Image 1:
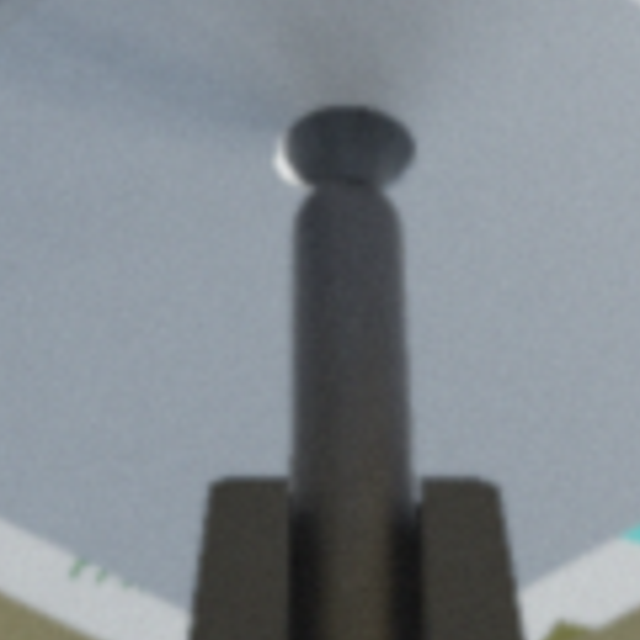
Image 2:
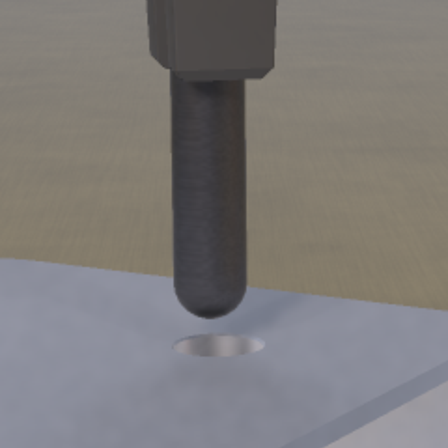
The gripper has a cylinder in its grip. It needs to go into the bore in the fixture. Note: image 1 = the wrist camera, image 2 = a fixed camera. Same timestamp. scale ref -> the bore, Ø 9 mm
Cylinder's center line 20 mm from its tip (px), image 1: (351, 446)
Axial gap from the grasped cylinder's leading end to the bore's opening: 3 mm
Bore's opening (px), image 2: (218, 344)
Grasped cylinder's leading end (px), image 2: (210, 317)
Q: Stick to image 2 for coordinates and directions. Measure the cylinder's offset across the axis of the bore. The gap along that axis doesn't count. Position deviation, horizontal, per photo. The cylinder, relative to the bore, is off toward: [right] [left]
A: Left
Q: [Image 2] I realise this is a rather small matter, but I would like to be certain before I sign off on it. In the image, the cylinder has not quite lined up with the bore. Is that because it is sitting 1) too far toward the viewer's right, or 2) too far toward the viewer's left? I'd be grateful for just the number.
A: 2
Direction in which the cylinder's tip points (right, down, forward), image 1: [0.00, -0.61, 0.79]
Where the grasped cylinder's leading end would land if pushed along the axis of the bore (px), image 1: (346, 160)
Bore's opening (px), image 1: (346, 153)
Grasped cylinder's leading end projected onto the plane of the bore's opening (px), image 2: (211, 345)
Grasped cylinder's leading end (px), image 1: (346, 192)
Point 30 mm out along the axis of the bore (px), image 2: (213, 48)
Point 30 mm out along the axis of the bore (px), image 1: (352, 545)
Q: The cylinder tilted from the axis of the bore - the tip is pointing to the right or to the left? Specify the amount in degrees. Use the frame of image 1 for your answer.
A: 0°
